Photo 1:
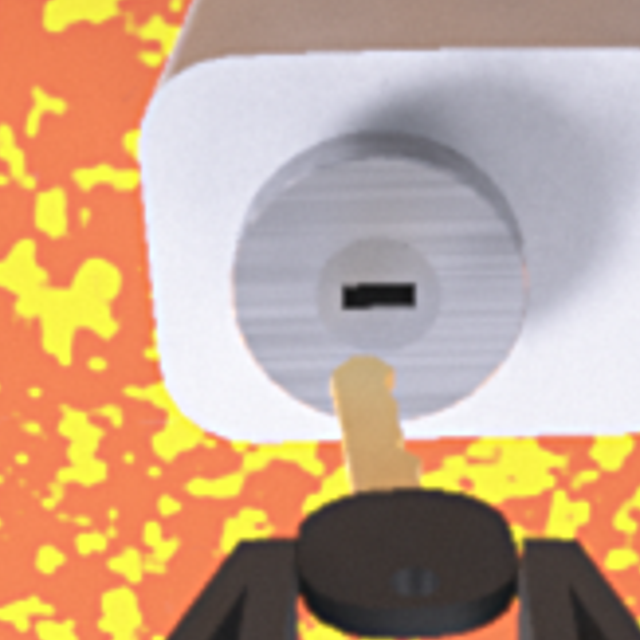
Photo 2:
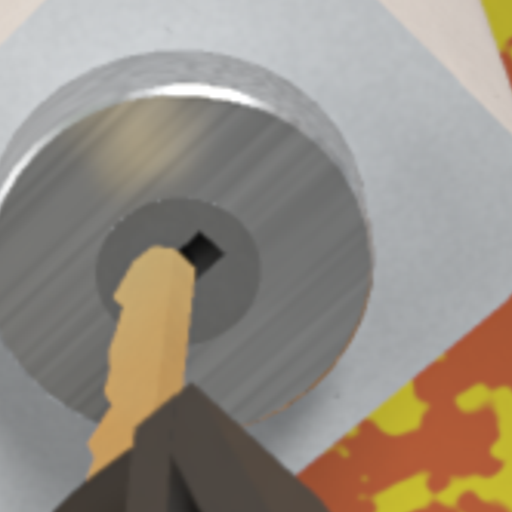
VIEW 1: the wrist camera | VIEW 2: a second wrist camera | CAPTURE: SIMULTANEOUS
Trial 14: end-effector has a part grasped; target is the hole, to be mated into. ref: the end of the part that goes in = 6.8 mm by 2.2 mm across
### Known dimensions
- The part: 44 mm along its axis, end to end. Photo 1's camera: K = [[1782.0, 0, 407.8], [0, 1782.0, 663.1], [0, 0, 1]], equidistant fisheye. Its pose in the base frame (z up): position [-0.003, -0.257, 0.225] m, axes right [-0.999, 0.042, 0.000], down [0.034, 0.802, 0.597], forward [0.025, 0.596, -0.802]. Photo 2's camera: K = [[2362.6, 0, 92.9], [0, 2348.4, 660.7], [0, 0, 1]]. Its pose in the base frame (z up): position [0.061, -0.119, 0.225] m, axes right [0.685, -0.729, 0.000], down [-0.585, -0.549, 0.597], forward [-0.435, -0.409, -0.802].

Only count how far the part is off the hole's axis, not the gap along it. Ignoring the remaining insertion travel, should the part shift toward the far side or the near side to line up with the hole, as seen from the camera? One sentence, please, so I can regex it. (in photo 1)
It should shift toward the near side.
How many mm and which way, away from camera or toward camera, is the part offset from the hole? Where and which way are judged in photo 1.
4.6 mm away from the camera.
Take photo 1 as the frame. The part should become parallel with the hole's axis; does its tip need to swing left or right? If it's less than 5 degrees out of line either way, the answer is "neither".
Right
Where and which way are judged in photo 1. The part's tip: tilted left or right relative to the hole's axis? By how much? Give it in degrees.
Left, 7.0 degrees
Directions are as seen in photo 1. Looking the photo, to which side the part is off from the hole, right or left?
Left
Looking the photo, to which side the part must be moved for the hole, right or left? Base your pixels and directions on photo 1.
Right
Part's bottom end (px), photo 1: (363, 365)
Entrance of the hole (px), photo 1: (378, 295)
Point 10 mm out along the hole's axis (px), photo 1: (377, 339)
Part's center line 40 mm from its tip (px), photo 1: (413, 592)
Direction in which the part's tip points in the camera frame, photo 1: [-0.12, -0.59, 0.80]
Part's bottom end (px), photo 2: (153, 263)
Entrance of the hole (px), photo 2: (178, 273)
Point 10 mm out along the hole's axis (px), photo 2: (182, 335)
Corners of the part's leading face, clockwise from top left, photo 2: (133, 262), (153, 246), (173, 265), (153, 281)
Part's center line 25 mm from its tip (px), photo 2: (127, 464)
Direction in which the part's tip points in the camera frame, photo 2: [0.09, -0.66, 0.75]
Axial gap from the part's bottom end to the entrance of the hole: 6.7 mm
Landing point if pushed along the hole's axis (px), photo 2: (151, 223)
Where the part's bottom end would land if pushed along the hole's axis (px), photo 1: (364, 335)
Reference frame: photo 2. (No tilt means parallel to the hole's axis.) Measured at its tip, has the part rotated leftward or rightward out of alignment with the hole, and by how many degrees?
Rightward, 5.4°
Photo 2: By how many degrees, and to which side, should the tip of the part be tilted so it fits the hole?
5.4° to the left
